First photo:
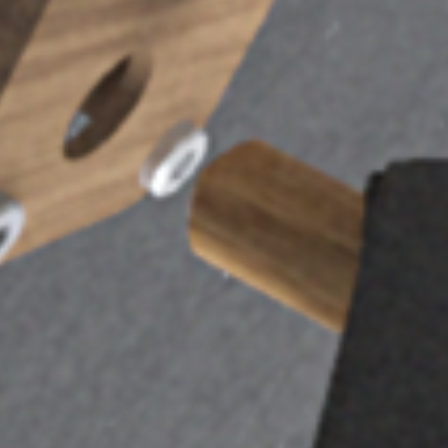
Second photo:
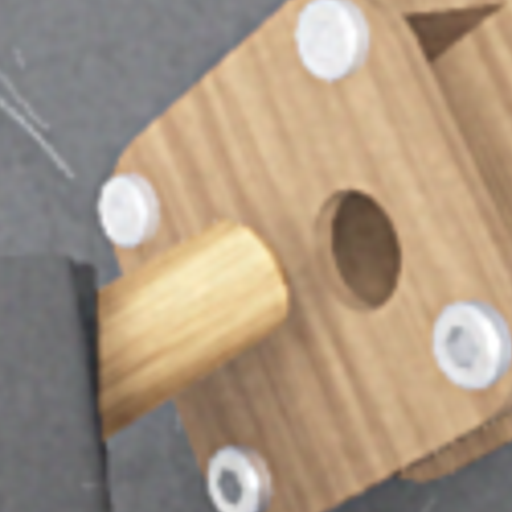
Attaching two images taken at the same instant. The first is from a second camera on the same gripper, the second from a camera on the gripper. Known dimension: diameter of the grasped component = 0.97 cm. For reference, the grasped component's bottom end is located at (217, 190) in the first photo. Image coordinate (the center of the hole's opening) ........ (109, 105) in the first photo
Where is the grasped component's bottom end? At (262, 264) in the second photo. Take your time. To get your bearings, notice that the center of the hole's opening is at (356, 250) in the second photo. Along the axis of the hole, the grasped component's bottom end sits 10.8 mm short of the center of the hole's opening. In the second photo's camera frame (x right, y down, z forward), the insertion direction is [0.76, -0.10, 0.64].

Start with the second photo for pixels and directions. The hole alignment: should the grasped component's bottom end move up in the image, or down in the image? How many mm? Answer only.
Down, 0.5 mm
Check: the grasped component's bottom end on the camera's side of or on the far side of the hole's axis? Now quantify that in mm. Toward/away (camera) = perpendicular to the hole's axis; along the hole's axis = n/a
Camera's side, 0.4 mm
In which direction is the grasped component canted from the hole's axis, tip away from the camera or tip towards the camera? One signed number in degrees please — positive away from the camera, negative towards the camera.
-10
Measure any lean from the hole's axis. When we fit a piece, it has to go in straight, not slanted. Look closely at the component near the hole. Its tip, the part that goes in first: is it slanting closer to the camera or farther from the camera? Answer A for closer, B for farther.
A
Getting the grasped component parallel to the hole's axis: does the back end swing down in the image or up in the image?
Up
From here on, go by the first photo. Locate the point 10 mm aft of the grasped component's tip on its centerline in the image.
(316, 243)
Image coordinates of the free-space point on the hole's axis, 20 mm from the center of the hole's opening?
(313, 255)
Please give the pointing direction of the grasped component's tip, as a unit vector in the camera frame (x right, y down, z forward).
[-0.82, -0.34, 0.46]
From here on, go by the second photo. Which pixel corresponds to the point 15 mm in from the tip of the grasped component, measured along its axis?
(114, 357)
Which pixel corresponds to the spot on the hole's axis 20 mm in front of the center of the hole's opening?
(171, 291)
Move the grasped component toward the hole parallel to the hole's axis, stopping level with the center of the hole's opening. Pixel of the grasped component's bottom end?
(358, 243)
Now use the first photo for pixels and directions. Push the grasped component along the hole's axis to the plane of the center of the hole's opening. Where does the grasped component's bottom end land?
(108, 110)
